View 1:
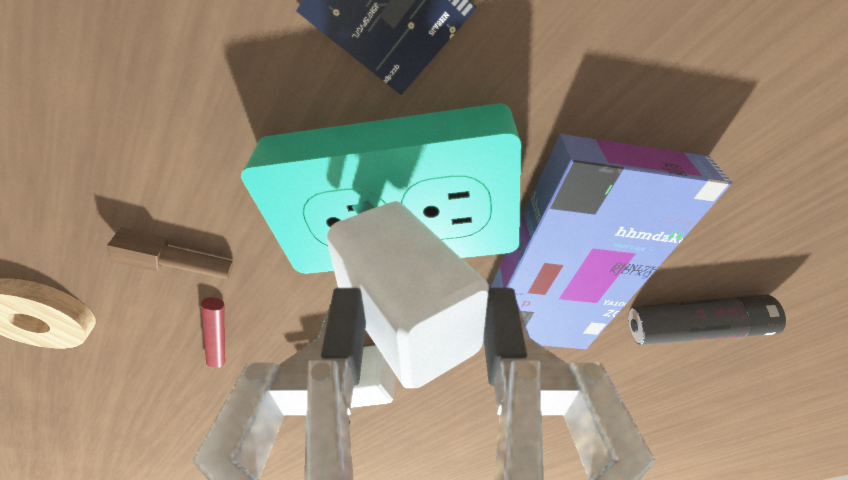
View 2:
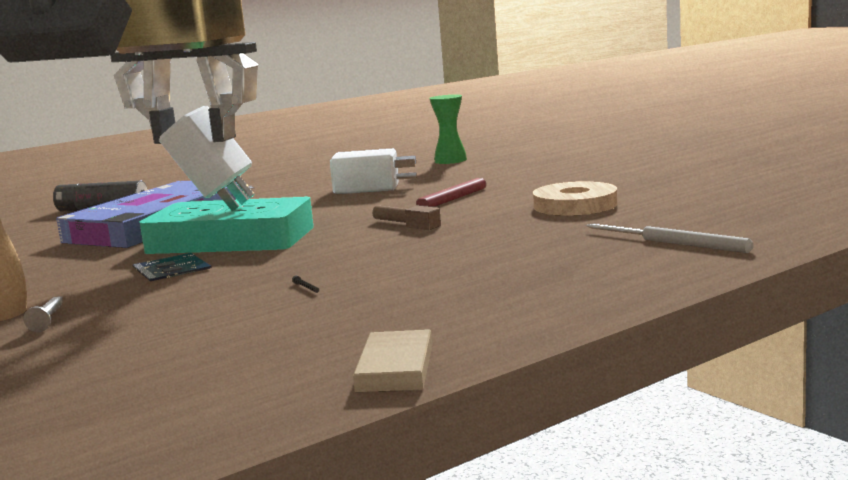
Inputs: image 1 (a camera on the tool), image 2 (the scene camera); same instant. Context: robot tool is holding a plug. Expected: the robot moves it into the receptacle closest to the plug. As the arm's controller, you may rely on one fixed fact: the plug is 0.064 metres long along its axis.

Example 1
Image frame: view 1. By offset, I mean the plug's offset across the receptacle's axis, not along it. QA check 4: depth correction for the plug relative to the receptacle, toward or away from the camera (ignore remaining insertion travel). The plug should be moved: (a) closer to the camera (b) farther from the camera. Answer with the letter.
b
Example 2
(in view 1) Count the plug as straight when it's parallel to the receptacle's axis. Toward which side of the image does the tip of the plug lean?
Left
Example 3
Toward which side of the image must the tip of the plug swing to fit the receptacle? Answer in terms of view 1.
Right
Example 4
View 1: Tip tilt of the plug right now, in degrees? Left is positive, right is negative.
+30°
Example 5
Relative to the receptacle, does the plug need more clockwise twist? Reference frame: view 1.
No.
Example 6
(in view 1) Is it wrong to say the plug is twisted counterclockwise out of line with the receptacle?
Yes
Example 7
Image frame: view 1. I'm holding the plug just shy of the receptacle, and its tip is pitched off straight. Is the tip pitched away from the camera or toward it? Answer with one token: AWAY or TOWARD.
AWAY
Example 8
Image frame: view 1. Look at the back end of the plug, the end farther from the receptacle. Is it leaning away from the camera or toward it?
Toward it
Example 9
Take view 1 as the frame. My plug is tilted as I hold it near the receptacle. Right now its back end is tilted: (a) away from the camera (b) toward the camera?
b
